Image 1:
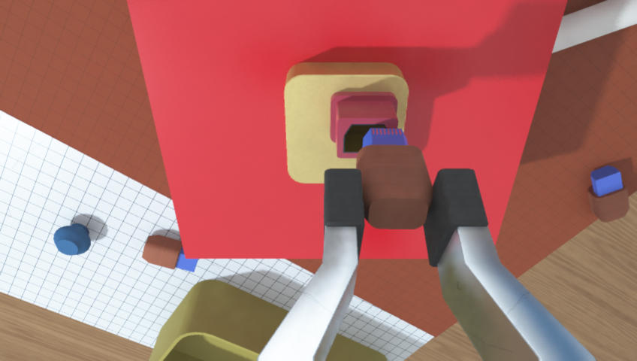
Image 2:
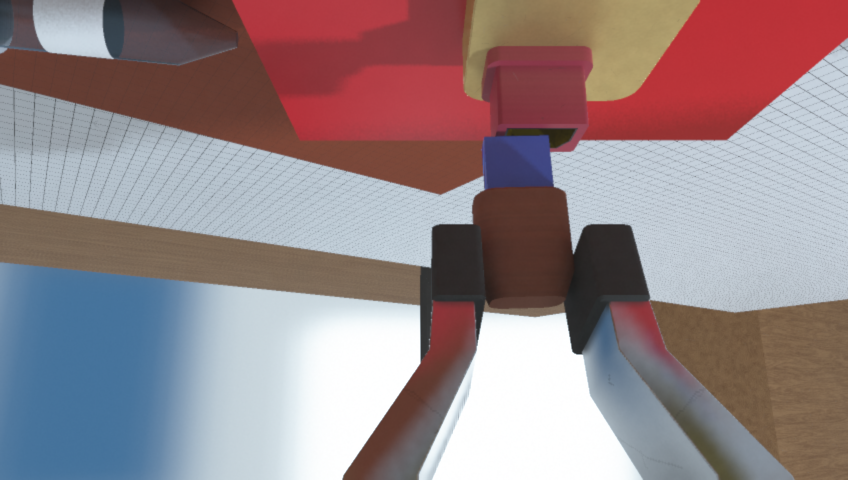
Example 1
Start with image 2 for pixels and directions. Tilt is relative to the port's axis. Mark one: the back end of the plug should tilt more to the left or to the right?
left
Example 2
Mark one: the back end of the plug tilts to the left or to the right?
right
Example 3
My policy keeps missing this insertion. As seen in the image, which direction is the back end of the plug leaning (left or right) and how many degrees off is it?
Right, 2.2 degrees
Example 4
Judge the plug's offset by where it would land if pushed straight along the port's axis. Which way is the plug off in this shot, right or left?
It's off to the left.
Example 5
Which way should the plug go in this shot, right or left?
It should go right.
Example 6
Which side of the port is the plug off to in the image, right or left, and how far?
Left, 5.7 mm
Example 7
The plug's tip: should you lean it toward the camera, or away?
toward
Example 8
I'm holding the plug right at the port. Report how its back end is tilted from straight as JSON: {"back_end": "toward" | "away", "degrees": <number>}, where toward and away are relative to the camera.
{"back_end": "toward", "degrees": 3.6}
